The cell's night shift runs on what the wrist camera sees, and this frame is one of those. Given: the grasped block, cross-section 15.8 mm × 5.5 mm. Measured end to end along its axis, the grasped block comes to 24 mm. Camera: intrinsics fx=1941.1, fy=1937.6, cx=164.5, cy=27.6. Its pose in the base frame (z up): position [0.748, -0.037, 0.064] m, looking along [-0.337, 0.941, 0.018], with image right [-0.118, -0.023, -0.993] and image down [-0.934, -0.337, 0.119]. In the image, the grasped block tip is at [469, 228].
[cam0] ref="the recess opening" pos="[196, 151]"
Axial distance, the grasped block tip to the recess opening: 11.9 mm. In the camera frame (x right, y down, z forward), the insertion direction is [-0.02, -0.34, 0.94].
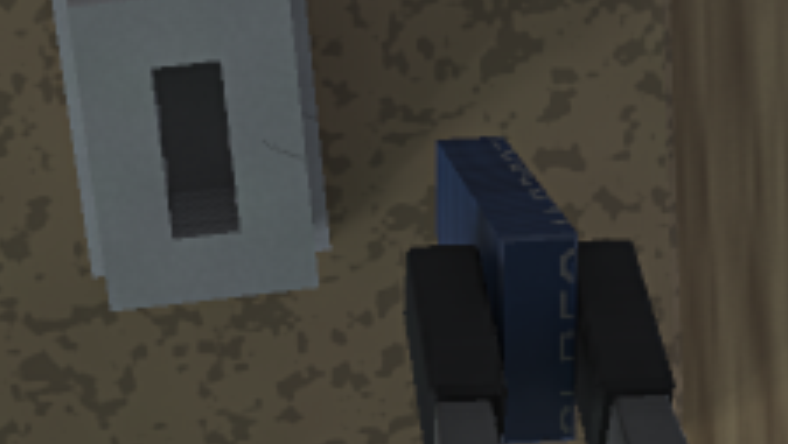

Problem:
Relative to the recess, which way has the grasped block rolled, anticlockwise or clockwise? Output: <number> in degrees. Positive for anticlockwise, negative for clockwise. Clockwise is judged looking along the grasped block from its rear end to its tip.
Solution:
-5

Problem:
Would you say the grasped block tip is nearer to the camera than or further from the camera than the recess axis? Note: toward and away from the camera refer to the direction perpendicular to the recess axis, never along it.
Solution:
further

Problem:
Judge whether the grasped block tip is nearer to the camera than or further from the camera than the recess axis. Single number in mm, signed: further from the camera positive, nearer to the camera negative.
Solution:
7

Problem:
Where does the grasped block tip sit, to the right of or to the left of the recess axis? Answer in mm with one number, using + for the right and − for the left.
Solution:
21

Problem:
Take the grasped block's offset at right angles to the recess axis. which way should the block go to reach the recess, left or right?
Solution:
left

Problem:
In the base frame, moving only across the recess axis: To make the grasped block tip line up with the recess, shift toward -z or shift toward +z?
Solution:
+z

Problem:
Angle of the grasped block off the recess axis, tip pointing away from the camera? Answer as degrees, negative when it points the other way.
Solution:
5

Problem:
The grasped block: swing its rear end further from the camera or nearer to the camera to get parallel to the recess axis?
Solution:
further

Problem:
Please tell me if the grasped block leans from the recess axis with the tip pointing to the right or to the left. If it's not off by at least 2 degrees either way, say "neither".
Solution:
left

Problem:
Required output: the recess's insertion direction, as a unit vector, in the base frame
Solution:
[0.00, 1.00, 0.00]

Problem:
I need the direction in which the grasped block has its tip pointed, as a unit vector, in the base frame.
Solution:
[-0.10, 0.99, 0.04]

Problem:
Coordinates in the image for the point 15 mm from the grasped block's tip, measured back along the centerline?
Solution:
[510, 296]

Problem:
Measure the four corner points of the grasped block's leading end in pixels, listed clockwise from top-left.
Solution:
[435, 138], [502, 134], [502, 316], [437, 320]

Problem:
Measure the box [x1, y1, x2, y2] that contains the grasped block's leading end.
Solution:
[435, 134, 502, 320]

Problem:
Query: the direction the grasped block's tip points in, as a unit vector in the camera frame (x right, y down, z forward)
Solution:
[-0.05, -0.24, 0.97]

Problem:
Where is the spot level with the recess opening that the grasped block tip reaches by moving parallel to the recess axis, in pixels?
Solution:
[445, 169]

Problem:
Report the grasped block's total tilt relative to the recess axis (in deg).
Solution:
6
